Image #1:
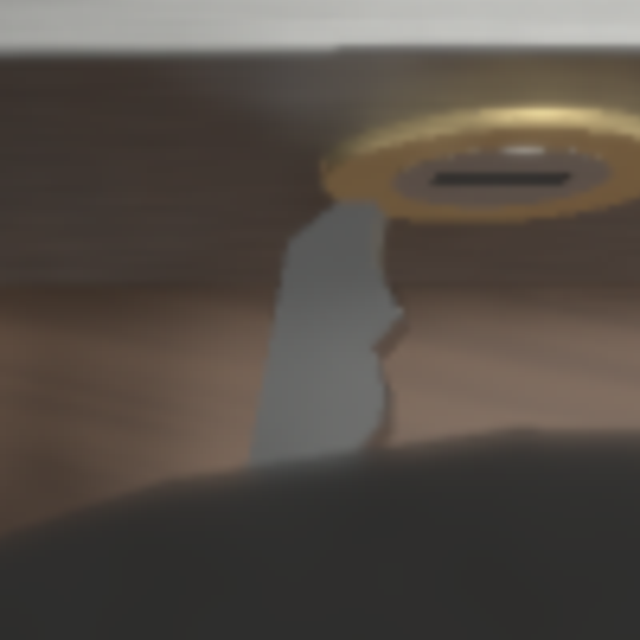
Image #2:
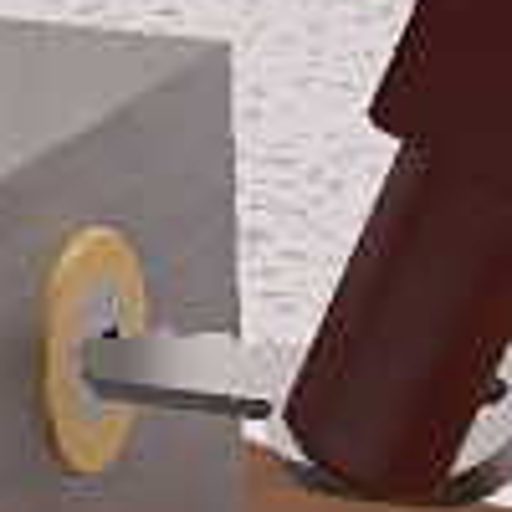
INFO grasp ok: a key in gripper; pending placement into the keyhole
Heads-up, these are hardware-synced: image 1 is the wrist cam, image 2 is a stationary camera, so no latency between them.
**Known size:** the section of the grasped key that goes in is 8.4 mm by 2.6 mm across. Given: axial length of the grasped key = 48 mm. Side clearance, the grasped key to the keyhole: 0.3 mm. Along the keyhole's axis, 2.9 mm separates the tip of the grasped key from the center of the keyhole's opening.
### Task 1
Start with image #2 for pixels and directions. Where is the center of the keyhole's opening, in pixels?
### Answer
(99, 352)
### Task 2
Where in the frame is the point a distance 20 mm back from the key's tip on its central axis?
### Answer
(264, 378)
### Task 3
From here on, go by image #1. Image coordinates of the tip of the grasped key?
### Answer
(363, 209)
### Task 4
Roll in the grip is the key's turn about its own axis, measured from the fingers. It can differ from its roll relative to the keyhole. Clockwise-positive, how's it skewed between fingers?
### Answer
-23°
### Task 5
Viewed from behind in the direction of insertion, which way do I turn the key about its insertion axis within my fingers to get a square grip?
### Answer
Clockwise
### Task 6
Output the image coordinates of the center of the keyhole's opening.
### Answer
(500, 178)
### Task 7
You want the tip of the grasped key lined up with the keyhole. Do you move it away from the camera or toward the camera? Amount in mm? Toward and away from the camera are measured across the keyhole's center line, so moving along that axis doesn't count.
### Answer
Away, 4.7 mm
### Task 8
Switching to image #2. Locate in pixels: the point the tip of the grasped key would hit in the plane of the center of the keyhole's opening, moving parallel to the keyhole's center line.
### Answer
(57, 350)
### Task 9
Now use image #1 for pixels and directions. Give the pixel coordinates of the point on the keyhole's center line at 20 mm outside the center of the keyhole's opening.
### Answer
(515, 476)
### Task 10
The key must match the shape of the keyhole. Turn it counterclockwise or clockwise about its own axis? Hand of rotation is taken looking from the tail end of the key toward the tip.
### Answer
Clockwise
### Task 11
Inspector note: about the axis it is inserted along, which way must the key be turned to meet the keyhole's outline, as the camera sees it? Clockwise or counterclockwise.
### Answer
clockwise
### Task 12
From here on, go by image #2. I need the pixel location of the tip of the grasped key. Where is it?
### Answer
(85, 354)
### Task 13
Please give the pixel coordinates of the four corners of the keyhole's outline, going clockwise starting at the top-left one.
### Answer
(79, 350), (117, 323), (118, 355), (81, 382)
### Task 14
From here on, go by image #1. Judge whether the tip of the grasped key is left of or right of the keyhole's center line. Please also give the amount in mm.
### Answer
Left, 9.0 mm
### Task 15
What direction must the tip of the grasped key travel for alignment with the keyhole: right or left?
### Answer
Right
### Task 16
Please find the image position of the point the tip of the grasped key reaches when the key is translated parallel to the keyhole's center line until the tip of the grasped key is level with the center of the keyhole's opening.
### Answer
(361, 167)
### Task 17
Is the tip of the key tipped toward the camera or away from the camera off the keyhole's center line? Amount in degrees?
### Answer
Away, 7°
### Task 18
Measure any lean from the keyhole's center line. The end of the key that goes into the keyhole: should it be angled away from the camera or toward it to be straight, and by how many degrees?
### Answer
Toward the camera, 7°
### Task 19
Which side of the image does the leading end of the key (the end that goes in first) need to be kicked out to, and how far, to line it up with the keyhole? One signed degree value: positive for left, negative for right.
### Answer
11°
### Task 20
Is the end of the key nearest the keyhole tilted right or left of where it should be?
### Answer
right
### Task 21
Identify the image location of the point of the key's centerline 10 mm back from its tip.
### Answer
(338, 354)
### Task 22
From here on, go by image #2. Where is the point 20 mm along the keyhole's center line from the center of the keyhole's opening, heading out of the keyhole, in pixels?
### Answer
(295, 382)
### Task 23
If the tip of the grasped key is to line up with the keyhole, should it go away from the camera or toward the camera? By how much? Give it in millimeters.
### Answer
Away, 10.1 mm
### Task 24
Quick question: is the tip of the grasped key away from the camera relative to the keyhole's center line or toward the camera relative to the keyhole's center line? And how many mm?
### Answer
Toward, 10.1 mm
